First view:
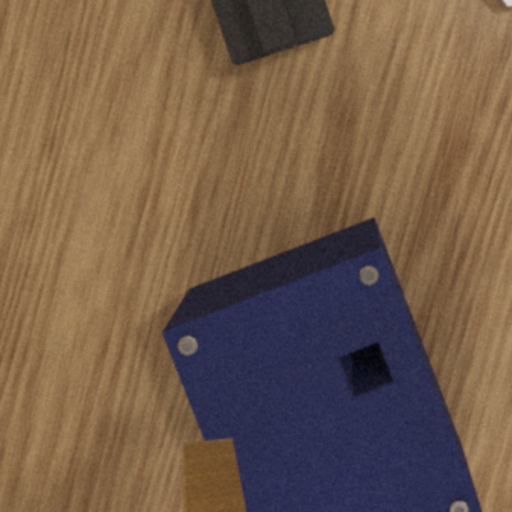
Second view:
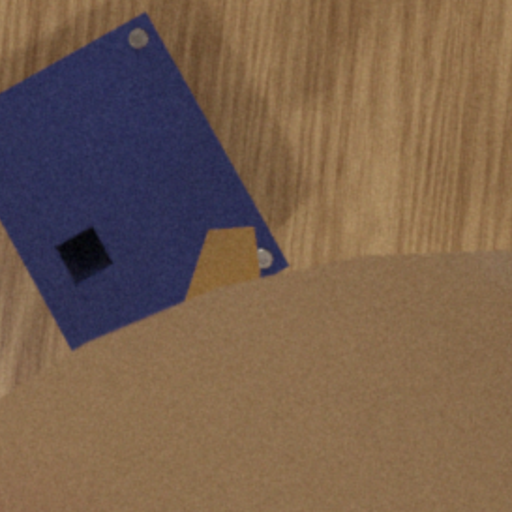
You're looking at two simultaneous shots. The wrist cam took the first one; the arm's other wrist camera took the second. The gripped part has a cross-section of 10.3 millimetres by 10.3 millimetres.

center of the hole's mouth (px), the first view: [365, 370]
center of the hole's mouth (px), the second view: [84, 255]

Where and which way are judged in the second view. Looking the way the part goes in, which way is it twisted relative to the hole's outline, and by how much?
Clockwise, 22°

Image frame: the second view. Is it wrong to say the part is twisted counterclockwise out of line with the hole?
Yes
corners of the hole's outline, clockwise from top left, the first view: [338, 358], [378, 342], [393, 382], [353, 397]

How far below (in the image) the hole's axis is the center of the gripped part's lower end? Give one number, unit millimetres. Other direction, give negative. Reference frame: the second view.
-8.7

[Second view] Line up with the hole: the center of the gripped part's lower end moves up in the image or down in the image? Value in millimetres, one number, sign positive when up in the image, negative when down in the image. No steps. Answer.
-8.7

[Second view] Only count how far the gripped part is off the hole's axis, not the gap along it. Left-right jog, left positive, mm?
34.5 mm
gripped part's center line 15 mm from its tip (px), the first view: [211, 501]
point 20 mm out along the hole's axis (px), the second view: [84, 271]
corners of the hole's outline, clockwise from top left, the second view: [55, 247], [92, 226], [113, 264], [76, 285]
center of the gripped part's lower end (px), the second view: [234, 250]
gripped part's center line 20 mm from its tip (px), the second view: [228, 278]
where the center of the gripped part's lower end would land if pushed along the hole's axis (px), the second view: [212, 223]
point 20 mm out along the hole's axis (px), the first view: [368, 406]

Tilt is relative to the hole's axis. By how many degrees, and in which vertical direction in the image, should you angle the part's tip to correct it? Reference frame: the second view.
6° down

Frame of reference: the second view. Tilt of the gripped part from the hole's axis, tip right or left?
right
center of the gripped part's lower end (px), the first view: [207, 465]
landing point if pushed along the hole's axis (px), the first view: [233, 384]
